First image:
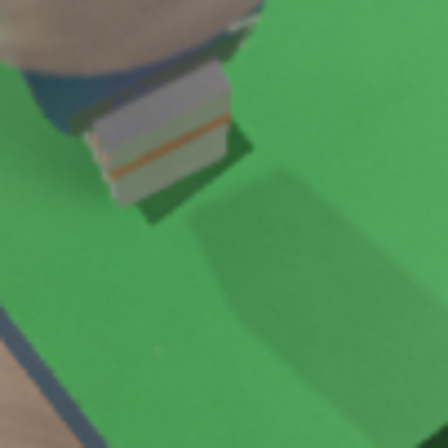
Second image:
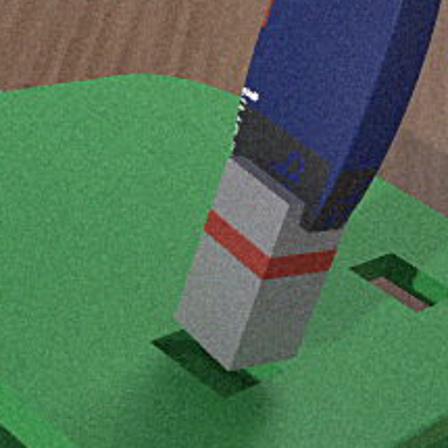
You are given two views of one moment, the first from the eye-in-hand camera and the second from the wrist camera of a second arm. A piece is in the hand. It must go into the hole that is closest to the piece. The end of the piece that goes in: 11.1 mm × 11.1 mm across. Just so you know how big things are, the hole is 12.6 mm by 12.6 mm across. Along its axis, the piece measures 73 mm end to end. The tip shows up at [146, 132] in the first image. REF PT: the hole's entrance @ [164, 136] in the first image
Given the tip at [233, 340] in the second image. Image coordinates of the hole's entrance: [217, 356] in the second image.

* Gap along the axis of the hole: 4 mm

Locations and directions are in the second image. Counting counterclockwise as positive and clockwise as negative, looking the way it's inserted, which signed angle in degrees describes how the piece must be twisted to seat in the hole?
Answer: 11°

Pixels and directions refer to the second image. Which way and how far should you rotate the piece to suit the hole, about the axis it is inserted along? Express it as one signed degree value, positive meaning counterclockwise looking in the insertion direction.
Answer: +11°

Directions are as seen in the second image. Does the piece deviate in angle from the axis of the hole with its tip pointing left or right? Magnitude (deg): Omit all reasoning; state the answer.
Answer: 0°
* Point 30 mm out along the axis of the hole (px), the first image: [158, 37]
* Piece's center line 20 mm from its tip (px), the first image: [139, 68]

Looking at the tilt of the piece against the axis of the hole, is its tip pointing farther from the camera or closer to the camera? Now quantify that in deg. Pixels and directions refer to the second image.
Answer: 0°
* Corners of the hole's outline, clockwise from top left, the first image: [74, 125], [177, 45], [255, 148], [152, 227]
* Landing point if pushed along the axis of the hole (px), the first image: [147, 142]
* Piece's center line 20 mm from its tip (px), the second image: [284, 200]

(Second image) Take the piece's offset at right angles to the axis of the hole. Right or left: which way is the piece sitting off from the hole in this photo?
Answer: right

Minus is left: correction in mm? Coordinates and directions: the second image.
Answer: -1 mm
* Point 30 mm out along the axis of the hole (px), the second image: [292, 146]
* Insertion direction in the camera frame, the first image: [0.03, -0.05, 1.00]
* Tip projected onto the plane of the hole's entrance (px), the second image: [224, 365]

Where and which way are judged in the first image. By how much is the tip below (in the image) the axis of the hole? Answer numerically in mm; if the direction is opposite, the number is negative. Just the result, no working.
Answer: 1

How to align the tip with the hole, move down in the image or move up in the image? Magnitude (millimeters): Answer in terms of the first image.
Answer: 1 mm up
